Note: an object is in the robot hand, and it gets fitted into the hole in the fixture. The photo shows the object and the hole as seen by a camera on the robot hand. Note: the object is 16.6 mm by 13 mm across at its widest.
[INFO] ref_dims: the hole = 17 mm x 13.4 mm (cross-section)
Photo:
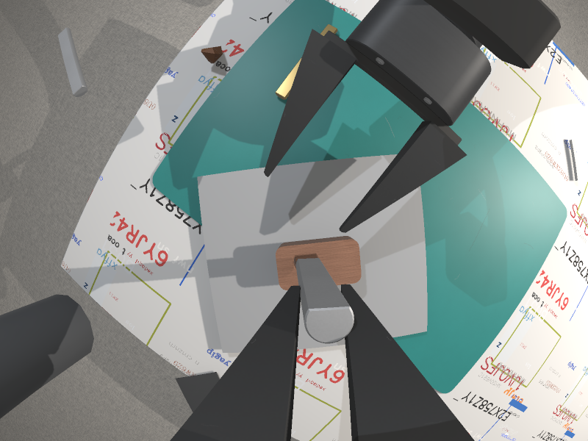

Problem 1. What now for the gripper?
Tilt the object's tail end 3° to the left, pivoting on its leading end. Twist it 4° anticlockwise, as seen from its tail end. Shift the object 2 mm to the left. Then slide it straight in.
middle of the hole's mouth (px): x=306, y=262
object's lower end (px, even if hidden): x=308, y=265
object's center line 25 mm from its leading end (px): x=311, y=273
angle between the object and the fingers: 22°
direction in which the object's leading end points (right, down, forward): [-0.02, -0.04, 1.00]

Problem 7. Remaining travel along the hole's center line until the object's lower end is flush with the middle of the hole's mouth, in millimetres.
Hard to tell from nearly end-on: probably 0 to 19 mm. A look from the side would settle it.
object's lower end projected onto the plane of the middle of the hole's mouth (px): x=308, y=261
